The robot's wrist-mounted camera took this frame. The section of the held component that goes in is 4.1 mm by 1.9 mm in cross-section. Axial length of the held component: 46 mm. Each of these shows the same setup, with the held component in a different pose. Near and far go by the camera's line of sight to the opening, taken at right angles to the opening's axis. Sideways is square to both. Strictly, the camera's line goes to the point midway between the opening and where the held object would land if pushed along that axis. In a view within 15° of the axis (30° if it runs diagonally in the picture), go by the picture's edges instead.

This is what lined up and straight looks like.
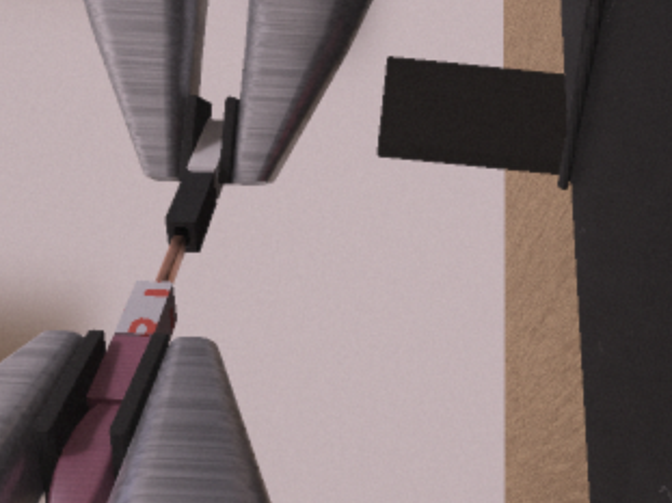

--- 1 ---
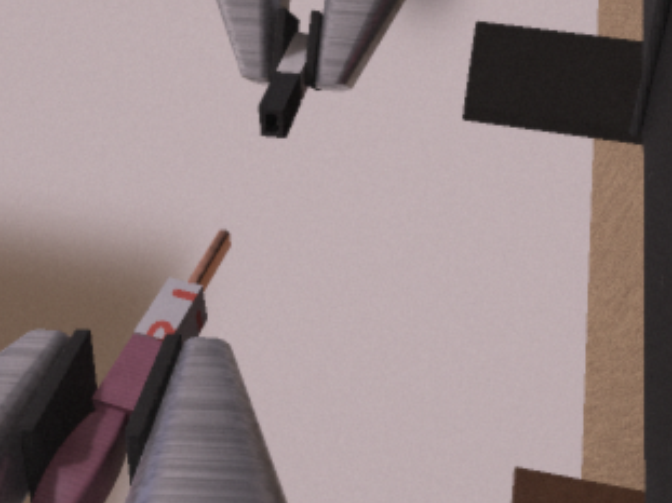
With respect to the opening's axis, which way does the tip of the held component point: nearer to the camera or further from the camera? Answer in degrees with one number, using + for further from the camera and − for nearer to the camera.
-6

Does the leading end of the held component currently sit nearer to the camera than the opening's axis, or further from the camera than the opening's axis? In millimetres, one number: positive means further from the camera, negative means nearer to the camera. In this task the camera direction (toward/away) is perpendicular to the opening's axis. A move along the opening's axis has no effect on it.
1.0

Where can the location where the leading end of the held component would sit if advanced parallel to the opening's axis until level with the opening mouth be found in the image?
(274, 129)

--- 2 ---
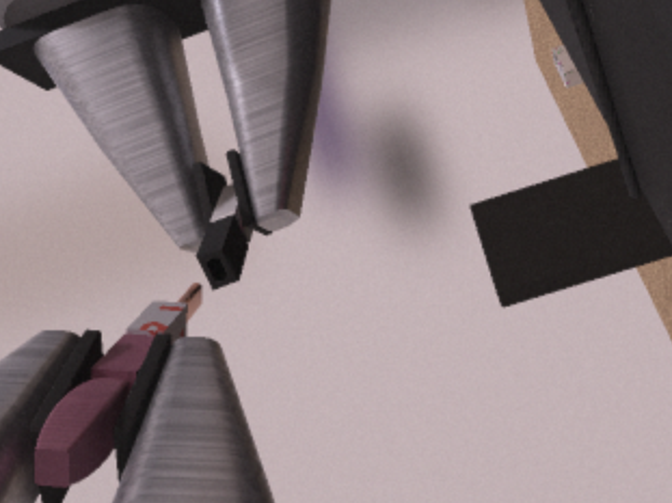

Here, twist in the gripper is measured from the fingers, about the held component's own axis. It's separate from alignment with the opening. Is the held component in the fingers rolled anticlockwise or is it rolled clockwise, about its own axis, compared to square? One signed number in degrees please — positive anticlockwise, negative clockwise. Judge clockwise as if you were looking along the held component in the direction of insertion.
0

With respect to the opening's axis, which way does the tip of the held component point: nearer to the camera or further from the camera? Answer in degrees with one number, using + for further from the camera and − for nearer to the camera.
6

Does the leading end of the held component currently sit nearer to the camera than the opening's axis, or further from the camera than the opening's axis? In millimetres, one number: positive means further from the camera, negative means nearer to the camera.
1.7

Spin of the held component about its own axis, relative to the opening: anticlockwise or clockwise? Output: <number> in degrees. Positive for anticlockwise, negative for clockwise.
-23

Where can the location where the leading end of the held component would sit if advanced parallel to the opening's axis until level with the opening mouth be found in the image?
(204, 274)

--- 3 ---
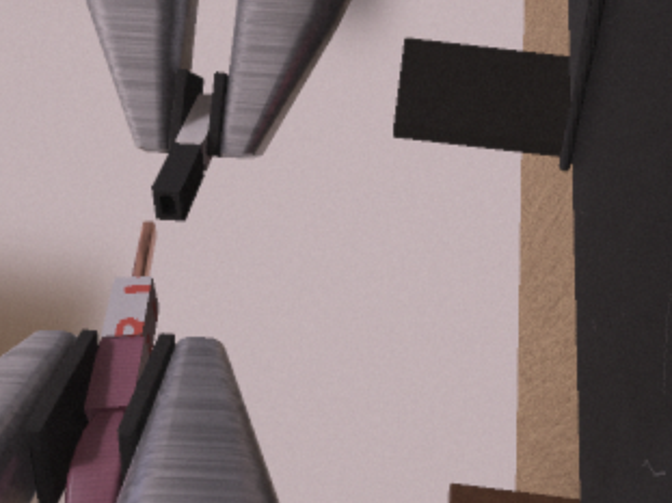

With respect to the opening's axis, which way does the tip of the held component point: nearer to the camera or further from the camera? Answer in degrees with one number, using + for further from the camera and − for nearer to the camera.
-2

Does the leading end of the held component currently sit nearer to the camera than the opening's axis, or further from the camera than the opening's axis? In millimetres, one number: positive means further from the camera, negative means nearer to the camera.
-2.2

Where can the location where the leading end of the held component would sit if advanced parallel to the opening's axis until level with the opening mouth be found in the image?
(166, 195)

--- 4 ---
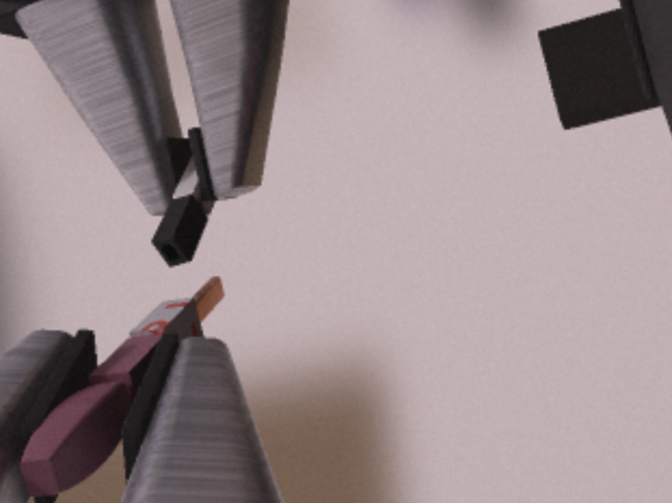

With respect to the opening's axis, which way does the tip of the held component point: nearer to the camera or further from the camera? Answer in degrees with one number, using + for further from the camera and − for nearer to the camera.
16

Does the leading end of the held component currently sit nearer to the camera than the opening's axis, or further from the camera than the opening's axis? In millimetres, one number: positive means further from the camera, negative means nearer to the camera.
-16.3

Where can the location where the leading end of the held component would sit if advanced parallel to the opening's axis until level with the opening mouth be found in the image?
(243, 211)

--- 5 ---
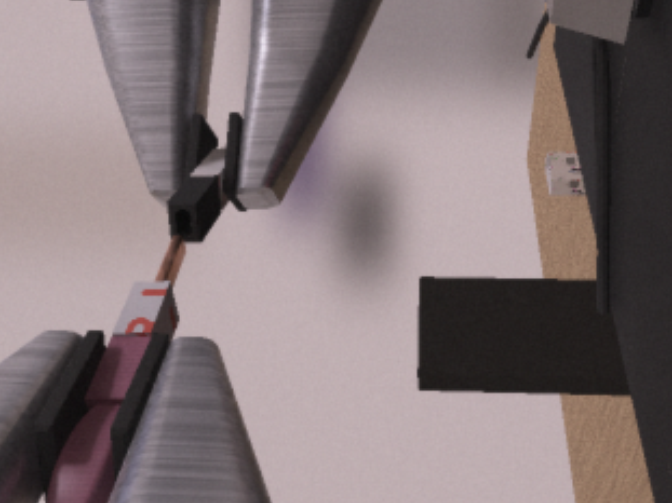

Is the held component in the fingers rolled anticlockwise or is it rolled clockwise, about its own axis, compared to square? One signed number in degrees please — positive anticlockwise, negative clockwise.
5

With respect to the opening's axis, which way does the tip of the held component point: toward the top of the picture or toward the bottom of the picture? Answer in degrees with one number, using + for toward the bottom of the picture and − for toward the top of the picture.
-18

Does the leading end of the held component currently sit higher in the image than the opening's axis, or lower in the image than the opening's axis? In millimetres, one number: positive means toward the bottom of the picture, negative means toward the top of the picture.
3.3

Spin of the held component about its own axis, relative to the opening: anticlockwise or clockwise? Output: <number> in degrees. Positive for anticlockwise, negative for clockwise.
0

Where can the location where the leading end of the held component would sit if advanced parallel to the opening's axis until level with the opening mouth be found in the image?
(180, 242)
